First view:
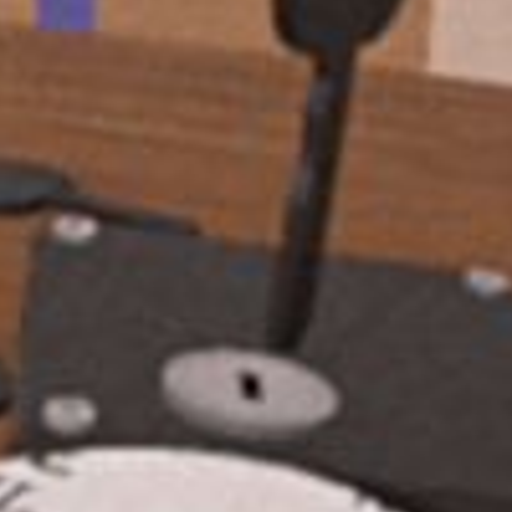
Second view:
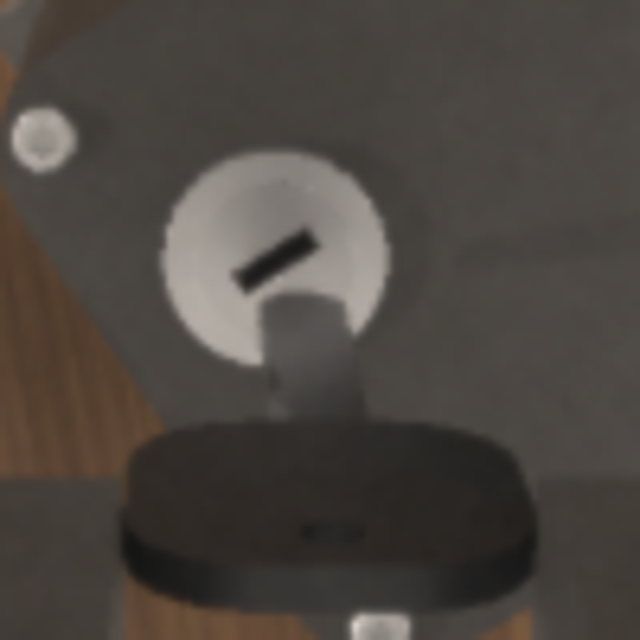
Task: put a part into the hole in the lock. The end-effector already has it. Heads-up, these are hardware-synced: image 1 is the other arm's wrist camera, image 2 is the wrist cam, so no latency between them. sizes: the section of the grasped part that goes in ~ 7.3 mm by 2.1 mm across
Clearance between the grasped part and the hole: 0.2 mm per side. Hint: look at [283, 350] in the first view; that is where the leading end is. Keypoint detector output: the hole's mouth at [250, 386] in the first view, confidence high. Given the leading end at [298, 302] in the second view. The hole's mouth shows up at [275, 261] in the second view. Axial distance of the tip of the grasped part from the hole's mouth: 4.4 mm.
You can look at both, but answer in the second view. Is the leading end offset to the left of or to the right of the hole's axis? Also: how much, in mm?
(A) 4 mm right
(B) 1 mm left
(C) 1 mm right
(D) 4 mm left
C
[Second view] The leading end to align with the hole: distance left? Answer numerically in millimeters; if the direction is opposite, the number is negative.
1
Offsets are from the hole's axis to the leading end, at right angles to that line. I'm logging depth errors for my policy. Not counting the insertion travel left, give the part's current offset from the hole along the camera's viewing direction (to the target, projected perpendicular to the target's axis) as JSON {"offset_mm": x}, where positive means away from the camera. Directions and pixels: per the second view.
{"offset_mm": 2}
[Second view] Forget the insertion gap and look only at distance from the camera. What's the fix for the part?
Move it toward the camera.
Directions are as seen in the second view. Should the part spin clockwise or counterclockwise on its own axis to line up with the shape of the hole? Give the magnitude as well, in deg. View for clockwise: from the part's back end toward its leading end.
33° counterclockwise
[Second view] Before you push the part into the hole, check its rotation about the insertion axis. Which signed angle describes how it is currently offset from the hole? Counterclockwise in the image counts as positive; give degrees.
-33°
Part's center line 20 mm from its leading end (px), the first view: [313, 171]
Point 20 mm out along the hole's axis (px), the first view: [279, 208]
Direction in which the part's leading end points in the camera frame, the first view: [-0.11, 0.85, 0.52]
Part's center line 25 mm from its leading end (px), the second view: [311, 403]
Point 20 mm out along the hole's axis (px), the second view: [283, 333]
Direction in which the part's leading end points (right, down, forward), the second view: [0.00, -0.29, 0.96]
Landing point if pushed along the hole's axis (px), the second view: [296, 287]
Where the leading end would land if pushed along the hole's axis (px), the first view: [276, 389]
